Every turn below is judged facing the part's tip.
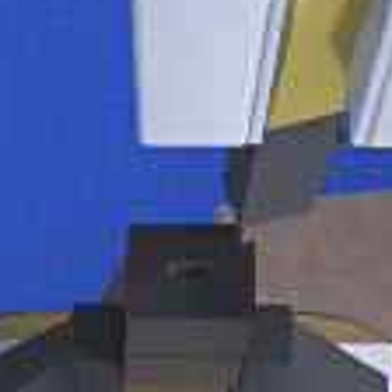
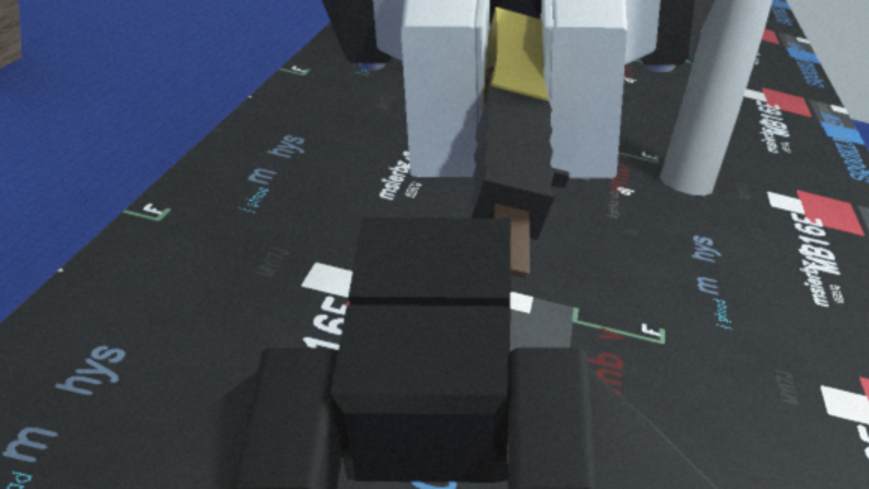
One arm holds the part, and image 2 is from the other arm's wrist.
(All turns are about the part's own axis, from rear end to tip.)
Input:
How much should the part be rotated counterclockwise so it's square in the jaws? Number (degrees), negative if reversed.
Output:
16
